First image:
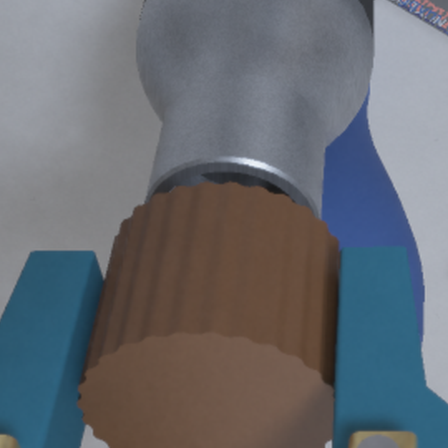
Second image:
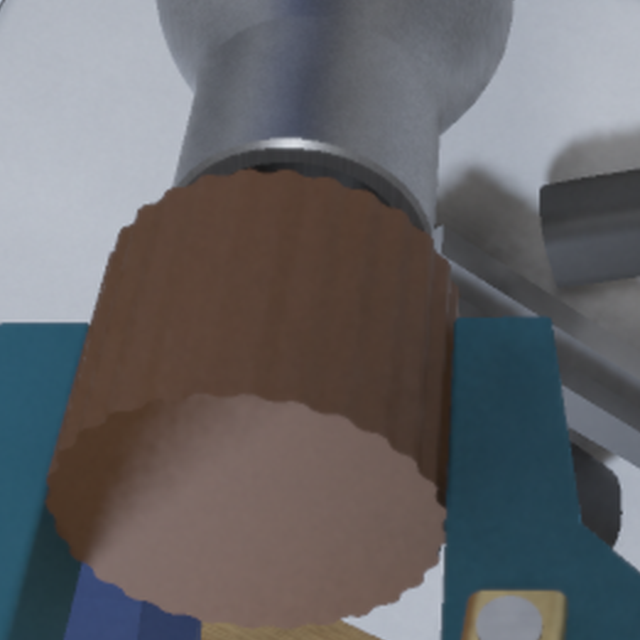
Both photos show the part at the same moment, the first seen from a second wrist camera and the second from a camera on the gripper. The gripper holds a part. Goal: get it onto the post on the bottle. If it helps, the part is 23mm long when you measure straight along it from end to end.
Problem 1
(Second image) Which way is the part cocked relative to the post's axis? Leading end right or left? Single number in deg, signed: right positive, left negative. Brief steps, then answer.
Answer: Leading end at x=284, y=300
20 mm back along its center line: x=254, y=485
If it were straight, that would be at x=255, y=485
The difference has a component of 1.3 px left
At about 12.82 px/mm, that's 1.3 / 12.82 = 0.1 mm
Its rear end leans asin(0.1 / 20) = 0° that way
Answer: 0
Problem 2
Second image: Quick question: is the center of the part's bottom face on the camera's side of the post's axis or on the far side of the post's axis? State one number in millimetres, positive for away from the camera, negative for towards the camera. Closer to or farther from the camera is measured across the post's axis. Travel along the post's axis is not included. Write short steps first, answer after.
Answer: The second image: leading end at x=284, y=300, post at x=299, y=244
The first image: leading end at x=230, y=265, post at x=231, y=224
Let g be the gap along the axis, d the offset away from the second image's camera, and s the offset to the right in the second image
s ≈ -0.5 mm
In the second image it looks 5.0 mm out along the axis: 0.71 g + 0.7 d = 5.0
In the first image it looks 5.4 mm out along the axis: 0.73 g - 0.69 d - 0.01 s = 5.4
Solving: g = 7.2 mm, d = -0.2 mm
Answer: -0.2
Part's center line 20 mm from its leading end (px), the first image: x=213, y=388
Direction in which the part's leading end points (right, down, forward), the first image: [0.00, -0.71, 0.70]
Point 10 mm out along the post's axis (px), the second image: x=286, y=325
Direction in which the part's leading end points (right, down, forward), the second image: [0.01, -0.71, 0.70]
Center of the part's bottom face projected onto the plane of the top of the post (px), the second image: x=293, y=241
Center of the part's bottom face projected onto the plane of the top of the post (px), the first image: x=235, y=225
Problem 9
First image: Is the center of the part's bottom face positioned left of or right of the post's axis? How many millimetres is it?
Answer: Right, 0.5 mm
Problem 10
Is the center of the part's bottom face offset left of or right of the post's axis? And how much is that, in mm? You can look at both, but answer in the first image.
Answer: Right, 0.5 mm
